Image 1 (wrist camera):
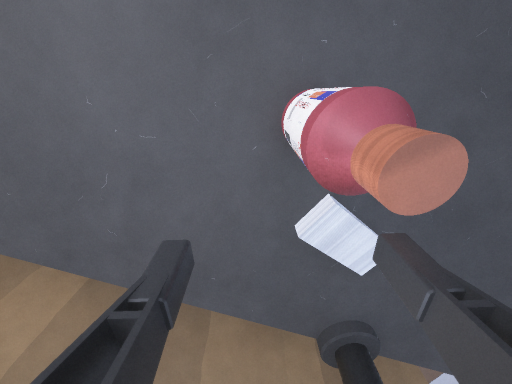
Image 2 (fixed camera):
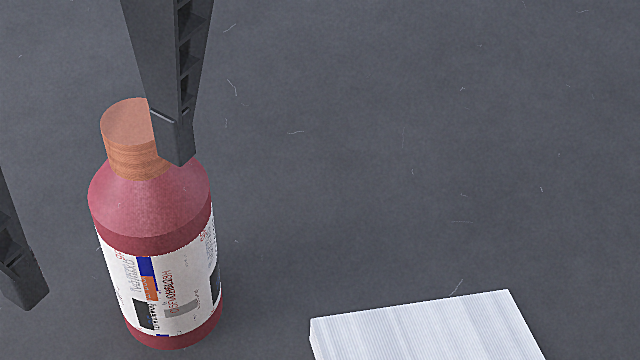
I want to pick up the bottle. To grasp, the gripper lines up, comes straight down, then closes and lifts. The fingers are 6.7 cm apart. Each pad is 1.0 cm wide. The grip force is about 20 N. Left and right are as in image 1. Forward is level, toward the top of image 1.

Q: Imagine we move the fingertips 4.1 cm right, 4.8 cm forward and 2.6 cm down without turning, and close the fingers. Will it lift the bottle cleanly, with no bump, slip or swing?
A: No.

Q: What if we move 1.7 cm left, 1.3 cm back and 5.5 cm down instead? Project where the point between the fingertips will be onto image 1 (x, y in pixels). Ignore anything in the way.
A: (244, 209)

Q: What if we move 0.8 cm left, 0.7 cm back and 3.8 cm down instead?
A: (258, 214)
